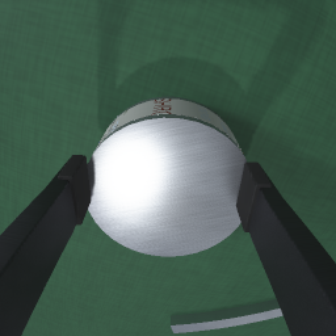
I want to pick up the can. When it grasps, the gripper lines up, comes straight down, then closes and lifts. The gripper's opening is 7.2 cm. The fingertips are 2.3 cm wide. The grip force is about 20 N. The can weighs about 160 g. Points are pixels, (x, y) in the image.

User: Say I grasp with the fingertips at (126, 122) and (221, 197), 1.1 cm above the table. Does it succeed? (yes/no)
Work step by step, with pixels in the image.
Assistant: Way in: a finger hits the can at (237, 227).
Answer: no
